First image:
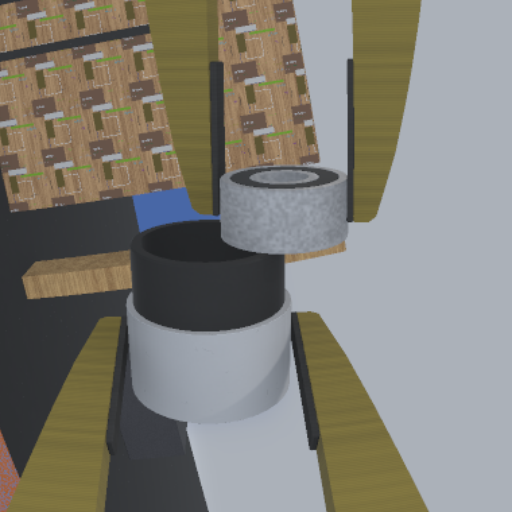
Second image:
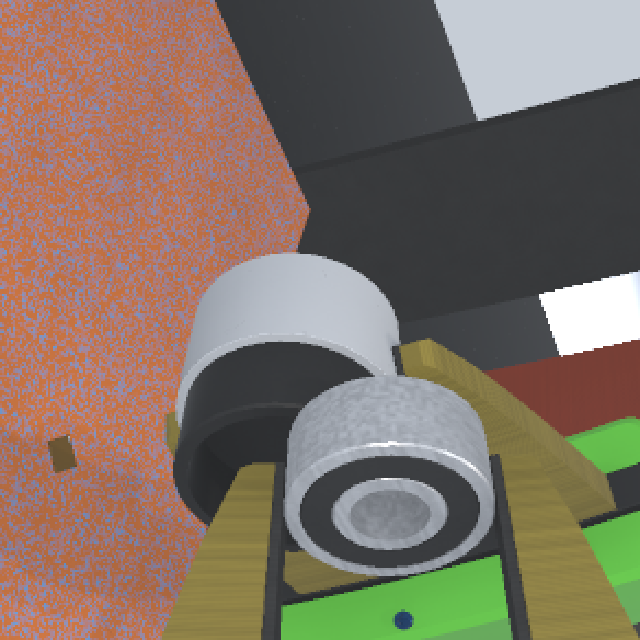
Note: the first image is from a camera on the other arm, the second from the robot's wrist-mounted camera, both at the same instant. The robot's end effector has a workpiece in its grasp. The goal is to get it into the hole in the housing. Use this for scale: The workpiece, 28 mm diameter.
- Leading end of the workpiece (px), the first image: (284, 233)
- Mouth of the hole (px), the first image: (207, 239)
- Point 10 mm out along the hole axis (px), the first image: (206, 195)
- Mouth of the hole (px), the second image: (284, 485)
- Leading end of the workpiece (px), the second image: (387, 448)
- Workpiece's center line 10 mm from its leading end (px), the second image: (389, 499)
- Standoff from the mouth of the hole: 0.1 mm
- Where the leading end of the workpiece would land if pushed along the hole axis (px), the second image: (387, 447)
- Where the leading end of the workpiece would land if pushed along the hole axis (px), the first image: (284, 234)
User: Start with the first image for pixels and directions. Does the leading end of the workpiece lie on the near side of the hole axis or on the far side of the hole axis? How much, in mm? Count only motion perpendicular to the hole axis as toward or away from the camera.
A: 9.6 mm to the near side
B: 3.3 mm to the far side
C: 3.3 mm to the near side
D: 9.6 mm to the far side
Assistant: B
